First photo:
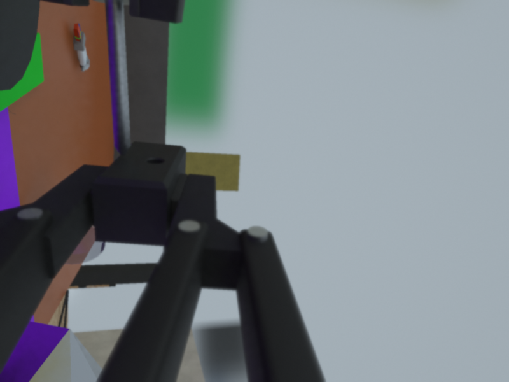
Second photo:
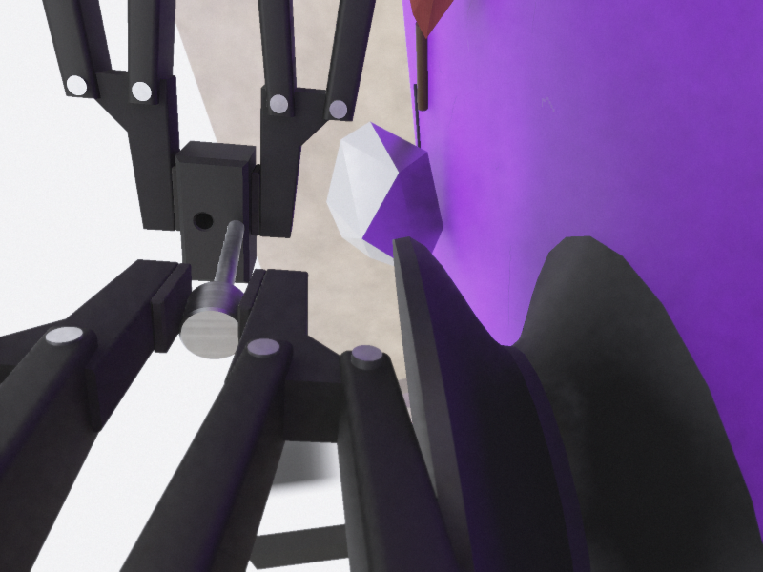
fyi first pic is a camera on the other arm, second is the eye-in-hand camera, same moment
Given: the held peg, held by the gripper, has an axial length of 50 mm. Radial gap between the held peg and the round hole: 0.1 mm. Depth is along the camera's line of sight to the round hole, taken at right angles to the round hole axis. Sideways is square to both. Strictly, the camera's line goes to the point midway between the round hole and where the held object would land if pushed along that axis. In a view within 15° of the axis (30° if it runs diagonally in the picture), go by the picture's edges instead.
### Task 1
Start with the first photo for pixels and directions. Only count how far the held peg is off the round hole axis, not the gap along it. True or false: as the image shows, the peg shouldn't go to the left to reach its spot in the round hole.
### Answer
True

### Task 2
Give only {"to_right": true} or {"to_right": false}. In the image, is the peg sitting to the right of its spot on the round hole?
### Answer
{"to_right": false}

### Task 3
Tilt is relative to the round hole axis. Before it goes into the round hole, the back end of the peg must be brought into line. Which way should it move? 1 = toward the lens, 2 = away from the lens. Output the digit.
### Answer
1

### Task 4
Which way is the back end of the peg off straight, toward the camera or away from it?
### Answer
Away from the camera, by 4.8°.

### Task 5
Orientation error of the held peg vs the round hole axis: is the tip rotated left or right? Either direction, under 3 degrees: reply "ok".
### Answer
ok
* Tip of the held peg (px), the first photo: (122, 154)
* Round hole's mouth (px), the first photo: (154, 160)
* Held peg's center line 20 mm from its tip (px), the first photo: (118, 82)
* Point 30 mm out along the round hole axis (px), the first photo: (156, 51)
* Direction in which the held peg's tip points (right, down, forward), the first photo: [-0.06, 0.95, 0.31]
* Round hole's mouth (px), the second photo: (203, 221)
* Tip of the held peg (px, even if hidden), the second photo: (237, 223)
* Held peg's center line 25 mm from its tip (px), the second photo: (226, 270)
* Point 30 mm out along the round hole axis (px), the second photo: (175, 270)
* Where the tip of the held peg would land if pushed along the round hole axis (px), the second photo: (237, 222)
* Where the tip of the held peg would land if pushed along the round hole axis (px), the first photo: (123, 158)

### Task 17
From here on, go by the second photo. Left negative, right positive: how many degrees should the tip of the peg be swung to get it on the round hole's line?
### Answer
4.6°

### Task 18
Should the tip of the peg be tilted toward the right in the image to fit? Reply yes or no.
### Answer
yes
